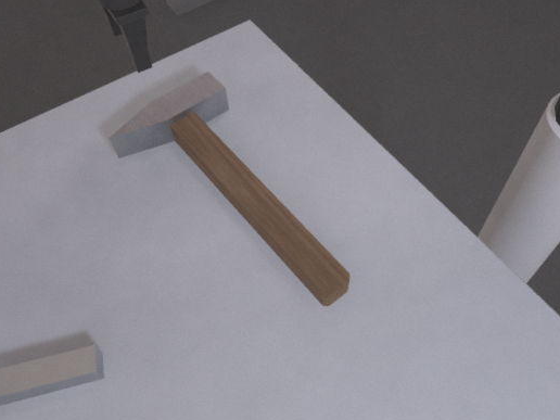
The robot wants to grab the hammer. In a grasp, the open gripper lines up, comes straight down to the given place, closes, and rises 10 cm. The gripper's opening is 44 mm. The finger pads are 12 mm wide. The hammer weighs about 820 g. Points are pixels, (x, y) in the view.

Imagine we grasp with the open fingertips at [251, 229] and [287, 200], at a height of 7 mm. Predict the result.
It swings in the fingers, since they grip too far from its center of mass.
